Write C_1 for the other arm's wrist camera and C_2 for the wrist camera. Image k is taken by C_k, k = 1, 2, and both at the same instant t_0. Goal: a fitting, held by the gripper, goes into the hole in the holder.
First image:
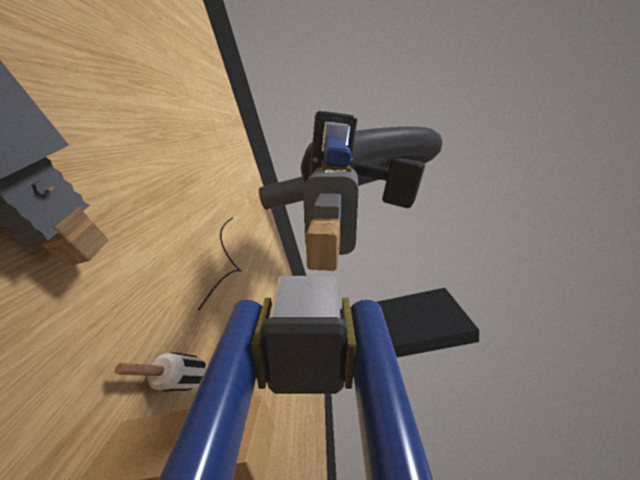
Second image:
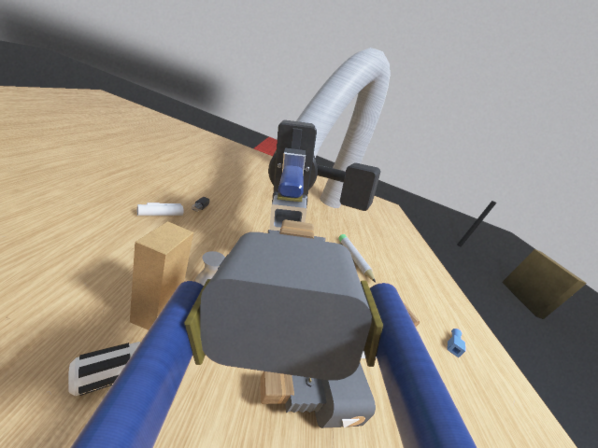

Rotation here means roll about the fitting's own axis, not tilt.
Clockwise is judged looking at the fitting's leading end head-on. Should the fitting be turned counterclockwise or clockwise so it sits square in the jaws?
Clockwise
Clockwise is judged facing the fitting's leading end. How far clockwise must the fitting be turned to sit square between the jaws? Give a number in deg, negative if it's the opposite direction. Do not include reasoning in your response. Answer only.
+7
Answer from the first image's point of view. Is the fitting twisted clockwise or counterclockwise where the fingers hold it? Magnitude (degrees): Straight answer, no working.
Counterclockwise, 7°
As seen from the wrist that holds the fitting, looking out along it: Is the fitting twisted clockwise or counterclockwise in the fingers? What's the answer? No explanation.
Clockwise
